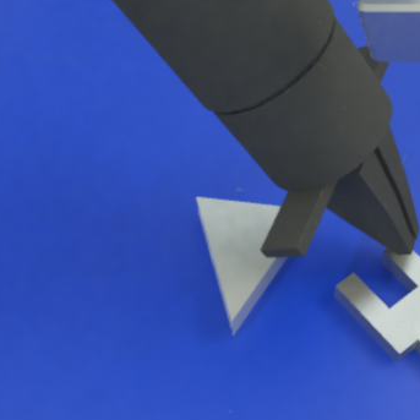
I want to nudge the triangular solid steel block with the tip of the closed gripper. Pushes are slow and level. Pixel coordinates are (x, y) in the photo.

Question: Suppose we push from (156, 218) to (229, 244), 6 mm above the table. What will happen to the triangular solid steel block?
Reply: It slides, and turns clockwise by about 20° (seen from above).
